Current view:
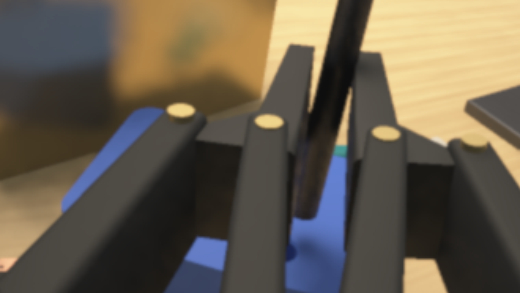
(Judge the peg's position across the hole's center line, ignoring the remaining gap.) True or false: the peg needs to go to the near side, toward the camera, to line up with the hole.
True
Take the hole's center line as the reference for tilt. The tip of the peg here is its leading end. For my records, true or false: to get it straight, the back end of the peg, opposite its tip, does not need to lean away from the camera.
True
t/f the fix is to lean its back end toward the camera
true
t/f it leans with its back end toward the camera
false
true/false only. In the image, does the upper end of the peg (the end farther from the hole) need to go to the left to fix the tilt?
true
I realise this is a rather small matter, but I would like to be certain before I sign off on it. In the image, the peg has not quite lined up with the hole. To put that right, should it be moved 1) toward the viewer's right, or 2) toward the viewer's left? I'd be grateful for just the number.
2
